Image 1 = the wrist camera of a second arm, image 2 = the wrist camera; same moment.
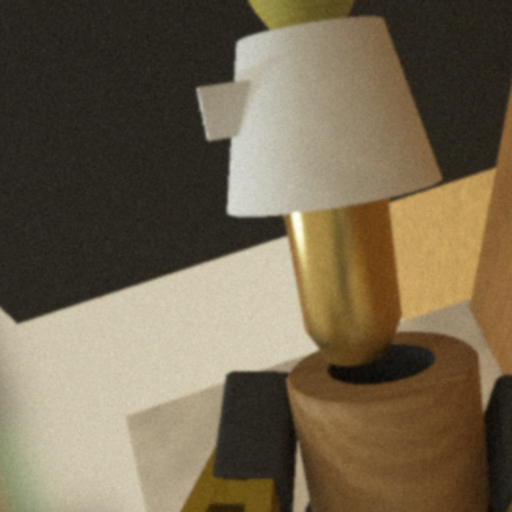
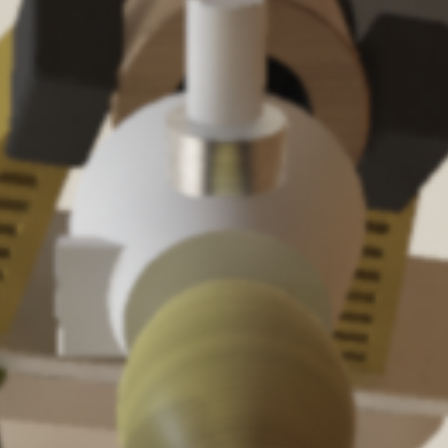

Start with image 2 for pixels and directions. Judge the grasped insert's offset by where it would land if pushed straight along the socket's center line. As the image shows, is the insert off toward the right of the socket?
No
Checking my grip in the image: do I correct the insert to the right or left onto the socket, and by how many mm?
Right, 3 mm
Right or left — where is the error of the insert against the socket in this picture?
Left
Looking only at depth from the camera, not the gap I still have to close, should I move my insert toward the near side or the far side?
Toward the near side.
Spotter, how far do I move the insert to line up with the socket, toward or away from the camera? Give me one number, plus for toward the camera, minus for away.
+1 mm
